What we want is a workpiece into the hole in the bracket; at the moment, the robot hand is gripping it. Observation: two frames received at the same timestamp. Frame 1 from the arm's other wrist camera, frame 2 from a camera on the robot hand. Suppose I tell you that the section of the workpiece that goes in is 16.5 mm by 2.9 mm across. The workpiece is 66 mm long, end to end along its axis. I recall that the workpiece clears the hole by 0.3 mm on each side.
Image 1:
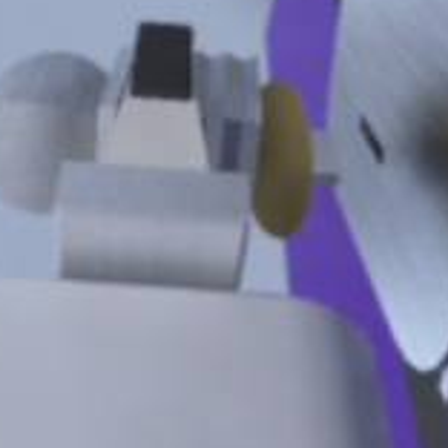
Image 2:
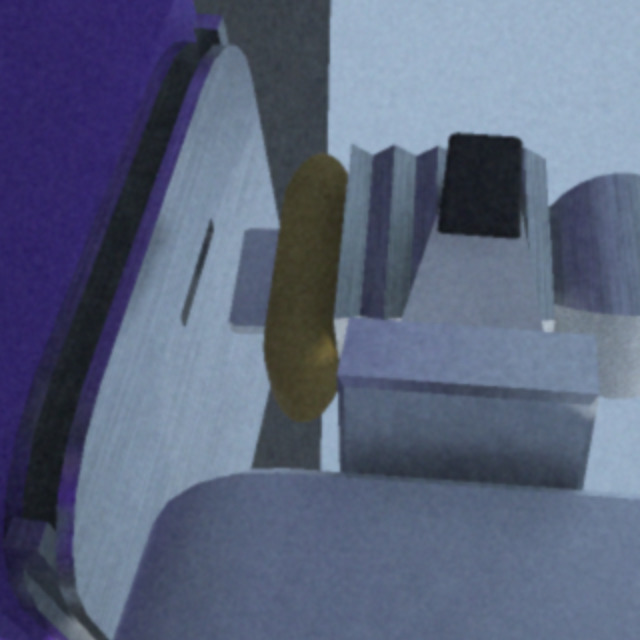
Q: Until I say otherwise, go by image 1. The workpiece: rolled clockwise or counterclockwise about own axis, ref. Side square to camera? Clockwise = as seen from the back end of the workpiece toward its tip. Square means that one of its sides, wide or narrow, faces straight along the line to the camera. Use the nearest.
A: Clockwise
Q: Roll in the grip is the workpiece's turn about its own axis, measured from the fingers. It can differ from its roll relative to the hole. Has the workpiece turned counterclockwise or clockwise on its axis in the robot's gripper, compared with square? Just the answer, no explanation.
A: Counterclockwise
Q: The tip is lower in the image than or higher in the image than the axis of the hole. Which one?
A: Lower
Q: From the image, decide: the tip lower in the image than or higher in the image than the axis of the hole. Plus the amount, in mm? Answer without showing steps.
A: Lower, 3.9 mm
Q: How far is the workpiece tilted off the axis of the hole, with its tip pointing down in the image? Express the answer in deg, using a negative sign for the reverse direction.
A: 2
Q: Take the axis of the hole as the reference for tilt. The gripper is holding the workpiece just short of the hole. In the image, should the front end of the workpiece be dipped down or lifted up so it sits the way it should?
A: up
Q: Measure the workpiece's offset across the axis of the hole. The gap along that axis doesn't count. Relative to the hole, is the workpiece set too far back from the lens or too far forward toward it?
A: Too far forward toward the lens, 0.8 mm.
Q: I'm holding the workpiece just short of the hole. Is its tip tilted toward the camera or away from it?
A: Toward the camera.
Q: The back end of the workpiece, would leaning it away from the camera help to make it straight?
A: No
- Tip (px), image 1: (335, 157)
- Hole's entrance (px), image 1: (371, 138)
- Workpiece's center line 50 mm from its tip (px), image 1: (74, 131)
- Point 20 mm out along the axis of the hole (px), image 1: (266, 132)
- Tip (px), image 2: (238, 279)
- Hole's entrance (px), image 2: (198, 271)
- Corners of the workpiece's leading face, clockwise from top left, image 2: (244, 228), (247, 239), (231, 332), (228, 321)
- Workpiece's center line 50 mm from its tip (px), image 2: (587, 285)
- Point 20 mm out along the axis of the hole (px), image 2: (333, 285)
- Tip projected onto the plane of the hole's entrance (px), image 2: (190, 274)
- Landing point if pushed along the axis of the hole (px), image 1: (372, 159)
